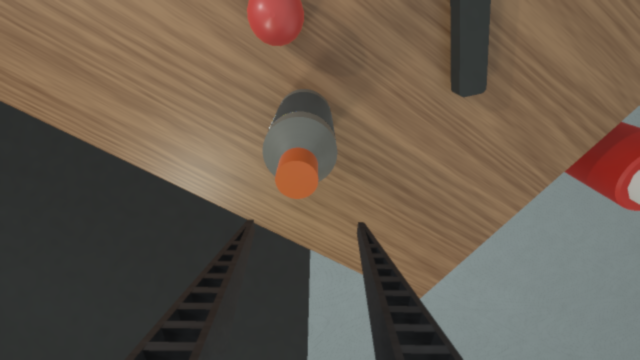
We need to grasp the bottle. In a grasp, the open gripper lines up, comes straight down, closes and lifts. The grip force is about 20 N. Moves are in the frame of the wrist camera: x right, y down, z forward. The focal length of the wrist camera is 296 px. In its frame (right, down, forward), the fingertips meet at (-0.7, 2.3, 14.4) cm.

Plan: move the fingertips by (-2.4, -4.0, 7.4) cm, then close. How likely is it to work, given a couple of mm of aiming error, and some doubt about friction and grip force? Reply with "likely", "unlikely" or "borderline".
unlikely

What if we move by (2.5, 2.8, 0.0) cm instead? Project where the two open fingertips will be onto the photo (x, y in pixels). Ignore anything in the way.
(306, 283) and (408, 285)

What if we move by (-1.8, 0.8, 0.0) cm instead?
(216, 241) and (319, 243)
